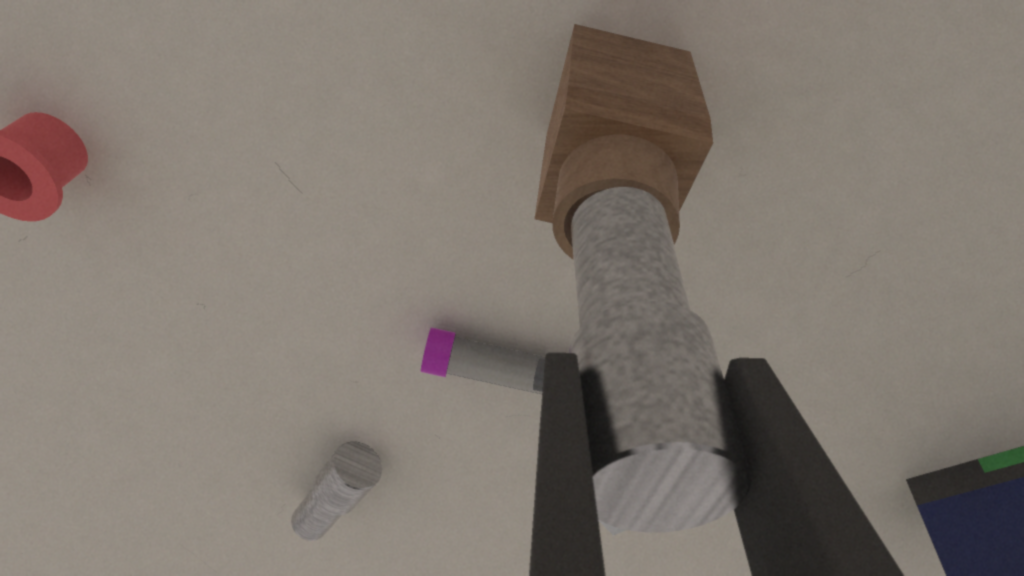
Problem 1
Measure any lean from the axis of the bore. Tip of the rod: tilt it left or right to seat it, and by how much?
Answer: Right by 8°
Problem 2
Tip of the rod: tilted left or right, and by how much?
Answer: Left by 8°
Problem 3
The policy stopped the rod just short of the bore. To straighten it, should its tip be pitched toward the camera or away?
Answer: Its tip should be pitched toward the camera.
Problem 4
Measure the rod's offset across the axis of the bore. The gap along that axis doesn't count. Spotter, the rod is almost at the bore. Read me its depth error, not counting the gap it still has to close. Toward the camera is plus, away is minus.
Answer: +5.6 mm
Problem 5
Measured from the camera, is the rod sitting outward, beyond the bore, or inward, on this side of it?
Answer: Inward
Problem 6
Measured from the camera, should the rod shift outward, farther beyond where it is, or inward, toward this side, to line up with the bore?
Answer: Outward
